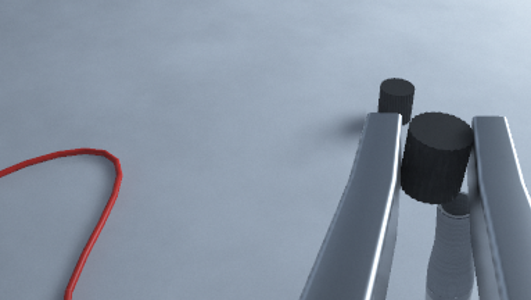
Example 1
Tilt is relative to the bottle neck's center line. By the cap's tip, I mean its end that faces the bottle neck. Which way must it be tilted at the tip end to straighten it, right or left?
right
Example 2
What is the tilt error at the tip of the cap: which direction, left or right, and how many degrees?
Left, 8°
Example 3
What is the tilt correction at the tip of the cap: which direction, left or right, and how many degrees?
Right, 8°
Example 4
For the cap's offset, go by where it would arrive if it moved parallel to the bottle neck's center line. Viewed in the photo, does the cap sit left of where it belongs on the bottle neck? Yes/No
Yes
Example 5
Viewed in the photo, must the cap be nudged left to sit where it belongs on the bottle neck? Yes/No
No
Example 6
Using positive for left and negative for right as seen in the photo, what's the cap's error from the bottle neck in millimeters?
+8.7 mm
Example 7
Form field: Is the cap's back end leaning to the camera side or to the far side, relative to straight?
The back end leans 3° to the far side.
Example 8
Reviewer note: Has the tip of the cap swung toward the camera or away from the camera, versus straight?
The tip has swung 3° toward the camera.
